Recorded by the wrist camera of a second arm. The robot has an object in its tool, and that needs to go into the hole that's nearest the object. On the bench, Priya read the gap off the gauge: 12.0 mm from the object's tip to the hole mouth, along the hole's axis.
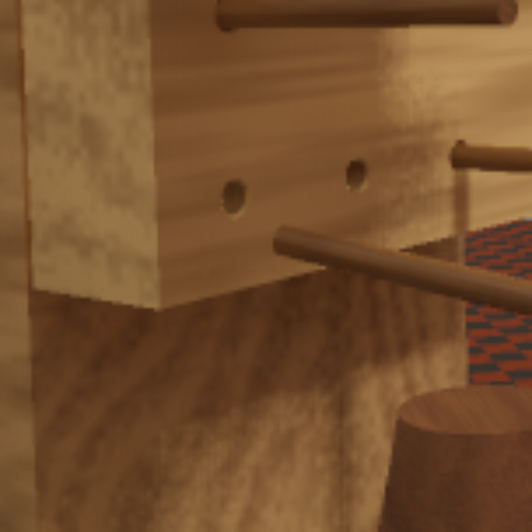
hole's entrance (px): [235, 198]
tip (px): [282, 239]
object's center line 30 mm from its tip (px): [469, 284]
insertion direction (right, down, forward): [-0.78, 0.01, 0.62]
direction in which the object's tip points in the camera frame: [-0.84, -0.11, 0.54]
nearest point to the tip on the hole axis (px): [296, 204]
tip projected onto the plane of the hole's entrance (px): [222, 233]
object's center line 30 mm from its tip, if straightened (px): [456, 259]

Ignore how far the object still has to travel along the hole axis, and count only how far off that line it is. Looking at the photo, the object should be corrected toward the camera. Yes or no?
No

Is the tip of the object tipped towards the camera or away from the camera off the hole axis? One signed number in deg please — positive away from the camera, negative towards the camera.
-7

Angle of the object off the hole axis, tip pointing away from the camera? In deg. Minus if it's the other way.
-7
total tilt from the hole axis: 9°
